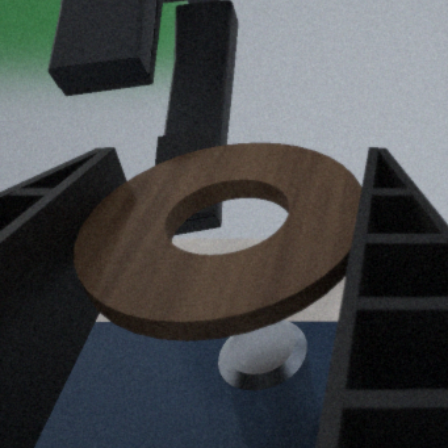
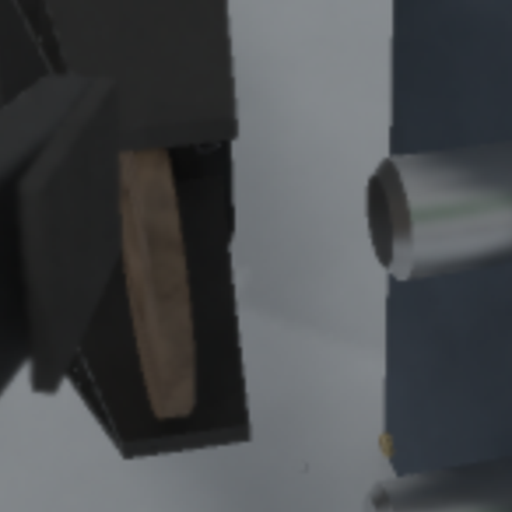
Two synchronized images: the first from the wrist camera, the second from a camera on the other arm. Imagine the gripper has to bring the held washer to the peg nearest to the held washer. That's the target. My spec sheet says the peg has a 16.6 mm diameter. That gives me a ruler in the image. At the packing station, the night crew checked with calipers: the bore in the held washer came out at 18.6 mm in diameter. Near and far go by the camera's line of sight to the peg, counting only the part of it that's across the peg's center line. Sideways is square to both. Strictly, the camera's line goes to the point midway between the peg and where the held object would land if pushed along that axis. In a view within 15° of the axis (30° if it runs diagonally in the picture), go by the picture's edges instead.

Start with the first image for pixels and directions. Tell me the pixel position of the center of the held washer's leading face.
[233, 233]

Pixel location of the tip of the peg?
[261, 345]

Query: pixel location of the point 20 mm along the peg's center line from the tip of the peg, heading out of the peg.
[243, 269]

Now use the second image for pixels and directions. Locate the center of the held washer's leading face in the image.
[165, 248]

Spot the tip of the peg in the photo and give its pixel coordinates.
[379, 221]

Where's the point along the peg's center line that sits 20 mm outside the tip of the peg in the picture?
[229, 242]

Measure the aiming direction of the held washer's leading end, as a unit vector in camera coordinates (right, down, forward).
[0.96, -0.09, 0.26]

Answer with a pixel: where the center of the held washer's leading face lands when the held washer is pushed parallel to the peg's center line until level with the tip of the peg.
[378, 220]

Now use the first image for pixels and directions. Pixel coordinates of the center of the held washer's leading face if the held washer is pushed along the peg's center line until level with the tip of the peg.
[261, 347]

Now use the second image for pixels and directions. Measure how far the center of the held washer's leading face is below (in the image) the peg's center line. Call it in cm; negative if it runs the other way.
0.0

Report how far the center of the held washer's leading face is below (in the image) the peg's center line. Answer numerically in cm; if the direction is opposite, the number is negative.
0.0

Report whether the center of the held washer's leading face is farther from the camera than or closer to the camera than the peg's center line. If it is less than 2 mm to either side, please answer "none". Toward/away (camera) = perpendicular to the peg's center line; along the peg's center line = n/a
none
